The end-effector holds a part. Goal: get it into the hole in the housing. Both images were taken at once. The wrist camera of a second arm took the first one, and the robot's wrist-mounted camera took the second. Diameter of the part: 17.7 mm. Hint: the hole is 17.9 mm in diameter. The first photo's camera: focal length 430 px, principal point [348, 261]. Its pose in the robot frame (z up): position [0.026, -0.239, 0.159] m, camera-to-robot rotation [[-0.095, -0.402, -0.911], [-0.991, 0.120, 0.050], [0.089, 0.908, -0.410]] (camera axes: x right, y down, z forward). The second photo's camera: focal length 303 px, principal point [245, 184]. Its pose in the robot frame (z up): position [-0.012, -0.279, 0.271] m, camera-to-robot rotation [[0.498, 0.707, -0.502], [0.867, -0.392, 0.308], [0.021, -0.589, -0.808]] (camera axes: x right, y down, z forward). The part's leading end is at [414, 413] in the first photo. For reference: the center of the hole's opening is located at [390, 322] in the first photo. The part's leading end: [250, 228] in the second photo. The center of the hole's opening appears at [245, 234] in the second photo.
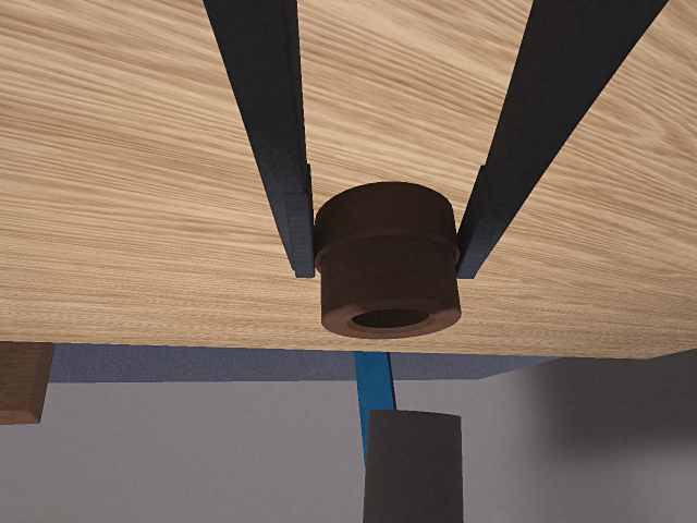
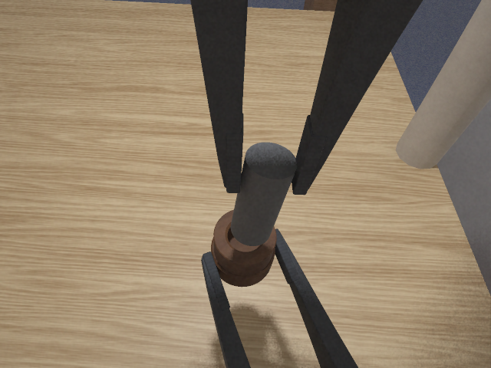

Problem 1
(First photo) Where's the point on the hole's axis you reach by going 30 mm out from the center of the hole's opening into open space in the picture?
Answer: [400, 467]
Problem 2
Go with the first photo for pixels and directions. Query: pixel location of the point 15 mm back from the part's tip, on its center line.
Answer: [412, 501]
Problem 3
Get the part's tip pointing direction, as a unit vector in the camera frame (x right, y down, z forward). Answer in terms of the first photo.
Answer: [0.07, -0.92, 0.38]
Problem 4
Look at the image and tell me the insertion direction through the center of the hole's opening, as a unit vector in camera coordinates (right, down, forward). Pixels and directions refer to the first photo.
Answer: [-0.03, -0.91, 0.41]
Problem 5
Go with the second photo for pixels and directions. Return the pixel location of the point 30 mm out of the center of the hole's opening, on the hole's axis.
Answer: [250, 200]
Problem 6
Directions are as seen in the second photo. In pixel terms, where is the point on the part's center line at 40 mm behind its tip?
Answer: [270, 162]
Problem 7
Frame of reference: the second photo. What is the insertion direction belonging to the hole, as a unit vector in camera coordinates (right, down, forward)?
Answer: [-0.08, 0.61, 0.79]
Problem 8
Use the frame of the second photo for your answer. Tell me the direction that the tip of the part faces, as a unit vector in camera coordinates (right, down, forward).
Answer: [-0.15, 0.66, 0.74]
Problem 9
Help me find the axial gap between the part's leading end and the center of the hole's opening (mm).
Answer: 20.5 mm
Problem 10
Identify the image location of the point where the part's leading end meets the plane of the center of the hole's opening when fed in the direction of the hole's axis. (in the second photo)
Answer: [247, 248]
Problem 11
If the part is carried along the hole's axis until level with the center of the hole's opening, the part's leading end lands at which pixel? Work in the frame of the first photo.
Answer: [405, 312]
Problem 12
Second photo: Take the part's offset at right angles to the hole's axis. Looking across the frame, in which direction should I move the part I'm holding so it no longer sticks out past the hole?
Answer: To the left.
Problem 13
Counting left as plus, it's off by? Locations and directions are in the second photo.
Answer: -2.1 mm
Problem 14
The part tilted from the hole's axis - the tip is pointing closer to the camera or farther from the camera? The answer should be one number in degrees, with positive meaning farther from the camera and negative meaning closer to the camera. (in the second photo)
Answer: -4.9
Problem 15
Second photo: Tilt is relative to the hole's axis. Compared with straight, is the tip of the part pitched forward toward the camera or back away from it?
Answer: The tip is pitched forward toward the camera.
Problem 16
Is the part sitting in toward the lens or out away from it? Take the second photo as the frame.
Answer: in
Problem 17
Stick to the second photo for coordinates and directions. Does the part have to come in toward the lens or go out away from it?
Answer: out
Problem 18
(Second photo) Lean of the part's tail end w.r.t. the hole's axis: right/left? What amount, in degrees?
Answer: right, 3.7 degrees
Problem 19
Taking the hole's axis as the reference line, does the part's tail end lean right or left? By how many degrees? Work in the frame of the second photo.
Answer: right, 3.7 degrees
